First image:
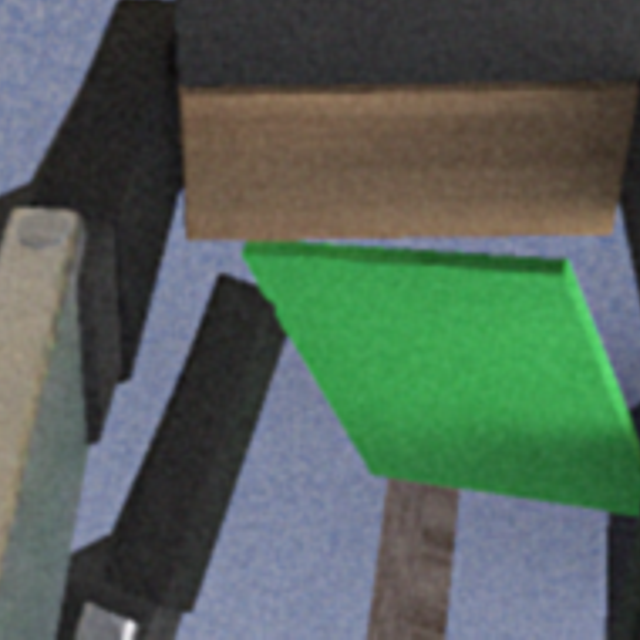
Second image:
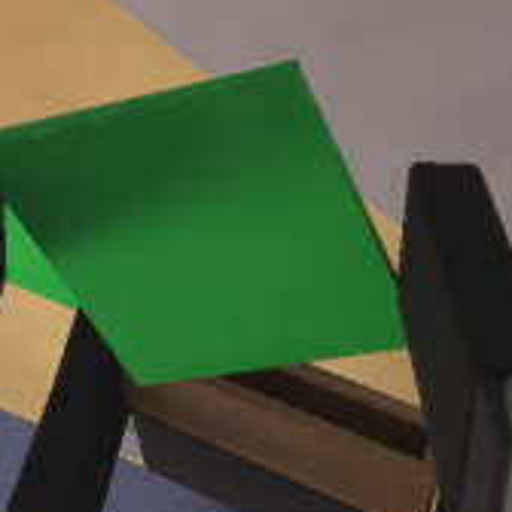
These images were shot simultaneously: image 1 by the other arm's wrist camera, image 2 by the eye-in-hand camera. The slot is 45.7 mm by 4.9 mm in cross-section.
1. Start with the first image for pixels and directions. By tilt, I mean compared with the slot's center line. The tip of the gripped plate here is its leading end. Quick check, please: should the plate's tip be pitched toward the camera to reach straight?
No
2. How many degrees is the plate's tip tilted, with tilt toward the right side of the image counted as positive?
-20°
